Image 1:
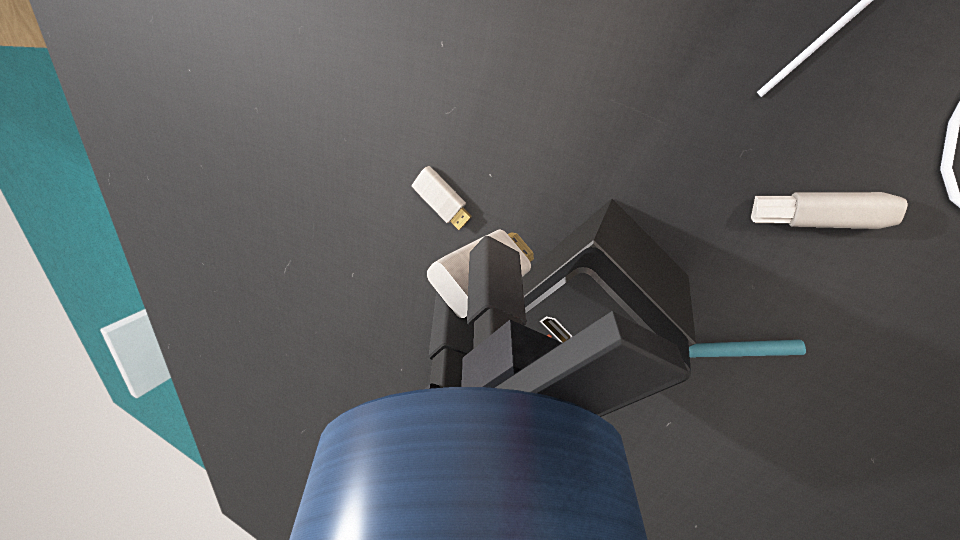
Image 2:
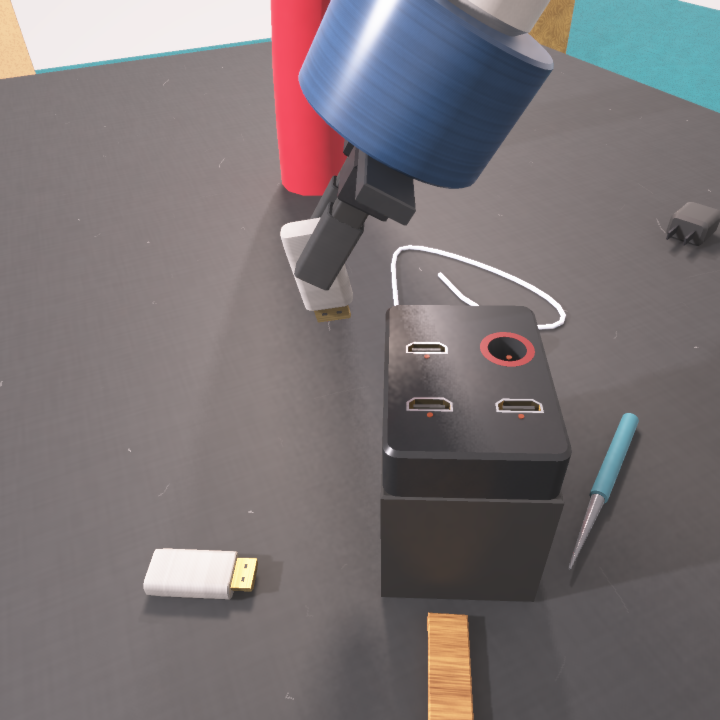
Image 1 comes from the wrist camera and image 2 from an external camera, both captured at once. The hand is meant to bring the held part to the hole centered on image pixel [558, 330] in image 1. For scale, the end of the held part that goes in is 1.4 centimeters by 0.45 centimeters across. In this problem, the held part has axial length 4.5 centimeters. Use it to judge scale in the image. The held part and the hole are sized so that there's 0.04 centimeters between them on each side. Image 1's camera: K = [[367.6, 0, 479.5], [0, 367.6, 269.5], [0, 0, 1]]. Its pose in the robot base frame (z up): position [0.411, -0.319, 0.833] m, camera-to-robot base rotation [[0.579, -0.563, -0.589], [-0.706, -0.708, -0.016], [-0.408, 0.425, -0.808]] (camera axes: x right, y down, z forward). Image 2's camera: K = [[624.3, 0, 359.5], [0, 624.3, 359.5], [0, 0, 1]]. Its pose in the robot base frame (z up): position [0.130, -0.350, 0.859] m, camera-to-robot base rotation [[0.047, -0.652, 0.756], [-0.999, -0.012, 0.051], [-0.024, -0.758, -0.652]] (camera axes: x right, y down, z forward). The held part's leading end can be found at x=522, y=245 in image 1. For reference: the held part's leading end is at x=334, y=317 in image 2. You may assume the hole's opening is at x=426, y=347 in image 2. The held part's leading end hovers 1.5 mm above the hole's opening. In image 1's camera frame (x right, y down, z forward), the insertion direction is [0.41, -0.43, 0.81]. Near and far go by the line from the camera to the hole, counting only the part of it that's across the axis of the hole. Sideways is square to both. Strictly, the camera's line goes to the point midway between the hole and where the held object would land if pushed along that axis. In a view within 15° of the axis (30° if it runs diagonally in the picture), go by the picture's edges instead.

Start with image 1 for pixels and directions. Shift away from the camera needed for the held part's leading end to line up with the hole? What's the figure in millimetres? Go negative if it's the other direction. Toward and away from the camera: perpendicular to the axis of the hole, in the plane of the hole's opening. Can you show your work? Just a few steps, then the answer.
Image 1: leading end at x=522, y=245, hole at x=558, y=330
Image 2: leading end at x=334, y=317, hole at x=426, y=347
Let g be the gap along the axis, d the offset away from image 1's camera, and s the offset to the right in image 1
s ≈ -30.4 mm
In image 1 it looks -25.2 mm out along the axis: 0.61 g + 0.79 d + 0.12 s = -25.2
In image 2 it looks 10.8 mm out along the axis: 0.77 g - 0.59 d + 0.24 s = 10.8
Solving: g = 1.6 mm, d = -28.5 mm
Final answer: 28.5

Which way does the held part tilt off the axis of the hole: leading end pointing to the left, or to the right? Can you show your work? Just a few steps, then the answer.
Leading end at x=522, y=245
30 mm back along its center line: x=478, y=272
If it were straight, that would be at x=493, y=279
The difference has a component of 17.4 px to the left
At about 2.92 px/mm, that's 17.4 / 2.92 = 6.0 mm
Its tail end leans asin(6.0 / 30) = 12° that way, so its leading end points to the right
Final answer: right

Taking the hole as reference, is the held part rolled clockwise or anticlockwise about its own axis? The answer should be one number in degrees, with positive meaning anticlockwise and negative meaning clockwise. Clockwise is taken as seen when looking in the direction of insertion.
1
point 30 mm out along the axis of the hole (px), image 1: x=538, y=376
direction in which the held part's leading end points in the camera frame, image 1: [0.58, -0.35, 0.73]
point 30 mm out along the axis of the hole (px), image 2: x=430, y=284
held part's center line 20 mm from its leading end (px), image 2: x=322, y=280
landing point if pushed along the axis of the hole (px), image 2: x=334, y=320
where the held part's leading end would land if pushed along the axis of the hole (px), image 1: x=523, y=244
